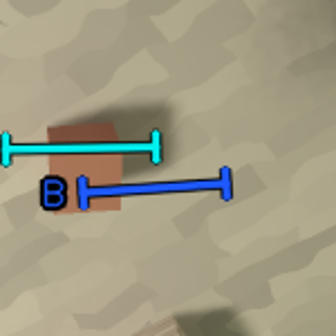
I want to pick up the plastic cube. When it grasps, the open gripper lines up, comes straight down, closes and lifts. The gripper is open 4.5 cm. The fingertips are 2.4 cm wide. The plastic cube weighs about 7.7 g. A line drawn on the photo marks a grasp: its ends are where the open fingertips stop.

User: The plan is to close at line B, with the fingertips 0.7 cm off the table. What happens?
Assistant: A finger hits the plastic cube on the way in.
